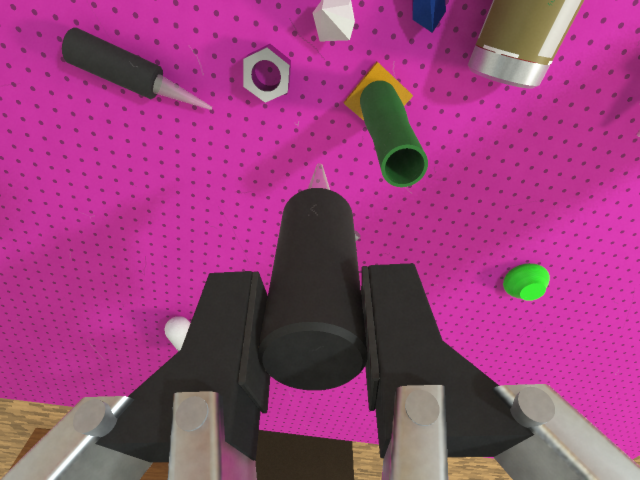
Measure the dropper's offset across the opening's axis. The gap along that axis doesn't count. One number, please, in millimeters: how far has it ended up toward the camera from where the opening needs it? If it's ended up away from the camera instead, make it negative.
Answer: +16.6 mm
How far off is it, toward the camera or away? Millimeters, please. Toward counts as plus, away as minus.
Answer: +16.6 mm
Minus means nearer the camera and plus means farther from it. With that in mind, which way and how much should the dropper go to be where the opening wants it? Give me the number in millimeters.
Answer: +16.6 mm
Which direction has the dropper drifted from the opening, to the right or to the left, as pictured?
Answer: It has drifted to the left.
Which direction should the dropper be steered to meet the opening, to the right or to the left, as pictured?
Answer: It should be steered to the right.
